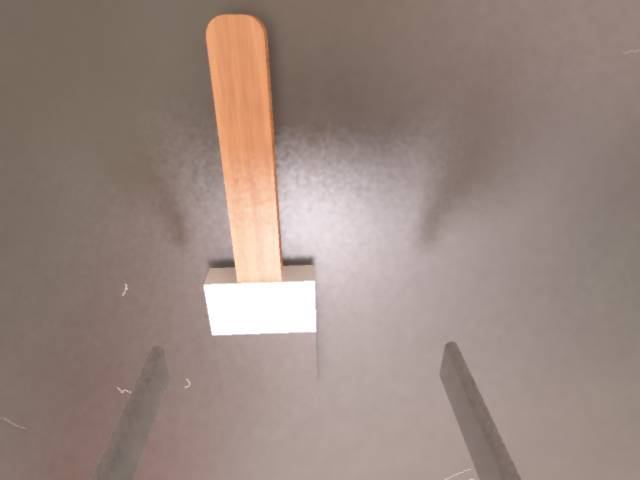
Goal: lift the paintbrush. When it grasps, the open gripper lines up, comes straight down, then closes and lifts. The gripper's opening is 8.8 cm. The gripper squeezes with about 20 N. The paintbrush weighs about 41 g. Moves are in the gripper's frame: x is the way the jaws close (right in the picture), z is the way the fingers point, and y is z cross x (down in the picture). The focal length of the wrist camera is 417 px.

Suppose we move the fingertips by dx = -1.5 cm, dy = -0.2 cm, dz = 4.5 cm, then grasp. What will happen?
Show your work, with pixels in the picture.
Open fingertips: (161, 280) and (374, 278)
Their height above the table: 1.0 cm
Way in: clear.
The fingers overlap it by 0.3 cm from their tips.
Width at the pads: 4.4 cm
Once gripped, the pads press on it head-on.
Weight: about 41 g
Center of mass: (261, 280), 0.1 cm horizontally from the middle of where it's gripped
The pads can hold that.
Answer: It's held firmly, and lifts cleanly.
